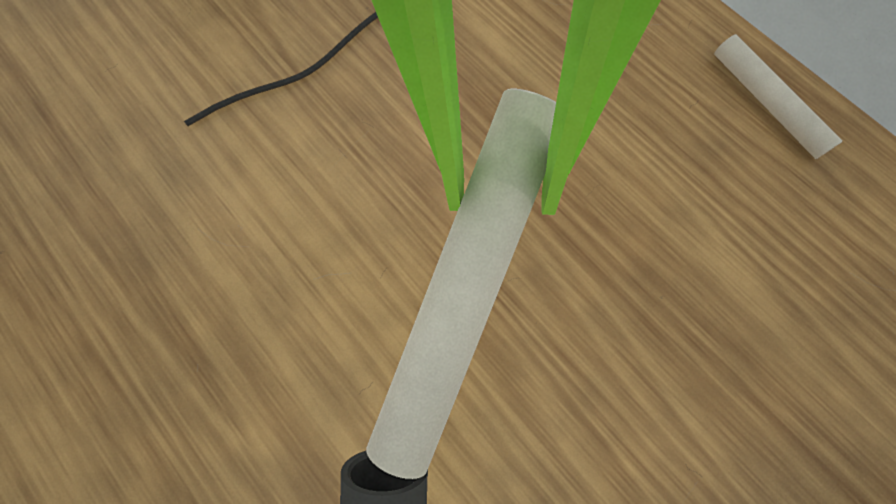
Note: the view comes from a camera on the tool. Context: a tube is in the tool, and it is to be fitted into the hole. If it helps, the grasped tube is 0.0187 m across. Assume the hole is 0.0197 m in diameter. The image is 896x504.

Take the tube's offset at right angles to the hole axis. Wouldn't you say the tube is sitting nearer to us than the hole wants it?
Yes
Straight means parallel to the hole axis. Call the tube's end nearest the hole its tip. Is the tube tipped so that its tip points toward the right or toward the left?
Its tip points toward the left.
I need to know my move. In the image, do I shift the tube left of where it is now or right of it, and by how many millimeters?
Left of it, 4 mm
